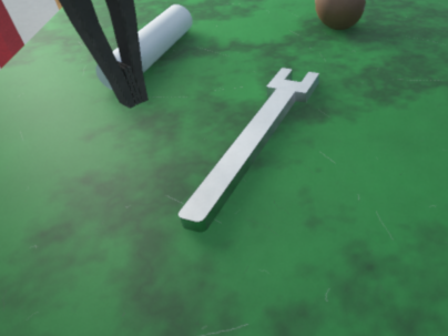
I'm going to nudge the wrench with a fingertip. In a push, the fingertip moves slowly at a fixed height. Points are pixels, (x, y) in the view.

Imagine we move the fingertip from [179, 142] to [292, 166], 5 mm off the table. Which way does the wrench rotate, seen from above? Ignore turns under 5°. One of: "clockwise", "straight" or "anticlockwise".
anticlockwise
